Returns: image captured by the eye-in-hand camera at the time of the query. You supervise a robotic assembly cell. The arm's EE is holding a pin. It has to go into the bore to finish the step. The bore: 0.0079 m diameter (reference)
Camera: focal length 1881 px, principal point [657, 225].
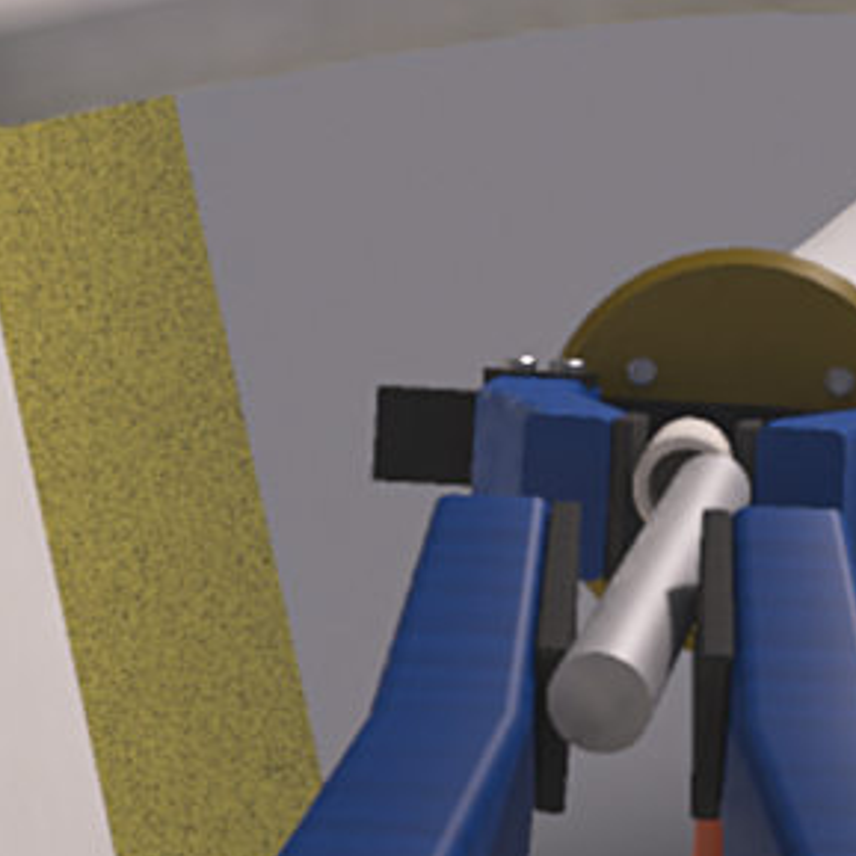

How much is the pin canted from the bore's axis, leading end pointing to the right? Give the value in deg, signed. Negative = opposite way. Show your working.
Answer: Leading end at [711, 491]
50 mm back along its center line: [613, 676]
If it were straight, that would be at [714, 538]
The difference has a component of 101.0 px to the left
At about 13.54 px/mm, that's 101.0 / 13.54 = 7.5 mm
Its tail end leans asin(7.5 / 50) = 9° that way, so its leading end points to the right
Final answer: 9
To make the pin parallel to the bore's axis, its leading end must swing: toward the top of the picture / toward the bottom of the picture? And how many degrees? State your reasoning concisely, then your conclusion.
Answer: Leading end at [711, 491]
50 mm back along its center line: [613, 676]
If it were straight, that would be at [714, 538]
The difference has a component of 140.6 px toward the bottom of the picture
At about 13.7 px/mm, that's 140.6 / 13.7 = 10.3 mm
Its tail end leans asin(10.3 / 50) = 12° that way, so its leading end points toward the top of the picture
Final answer: down, 12°
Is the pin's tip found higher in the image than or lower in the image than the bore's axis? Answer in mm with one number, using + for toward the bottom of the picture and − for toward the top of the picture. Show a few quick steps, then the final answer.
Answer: Leading end at [711, 491], bore at [685, 486]
Gap along the axis ≈ 1.6 mm
Pushed straight in, it lands at [711, 489]
Its miss has a component of 2.9 px toward the bottom of the picture
Scale that way ≈ 9.98 px/mm
Offset = 2.9 / 9.98 = 0.3 mm
Final answer: 0.3
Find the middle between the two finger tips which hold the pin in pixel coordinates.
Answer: [637, 583]
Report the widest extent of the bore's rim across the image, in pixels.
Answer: 78 px
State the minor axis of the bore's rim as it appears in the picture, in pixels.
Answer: 77 px
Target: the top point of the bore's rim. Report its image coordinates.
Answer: [685, 447]
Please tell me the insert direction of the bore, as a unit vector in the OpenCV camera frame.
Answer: [0.03, 0.07, 1.00]
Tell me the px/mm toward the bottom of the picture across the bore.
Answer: 10.0
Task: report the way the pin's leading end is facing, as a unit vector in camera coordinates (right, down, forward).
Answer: [0.17, -0.14, 0.98]
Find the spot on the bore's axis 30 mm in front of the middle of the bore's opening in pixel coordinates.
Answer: [681, 510]
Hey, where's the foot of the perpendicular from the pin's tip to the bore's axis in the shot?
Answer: [685, 488]
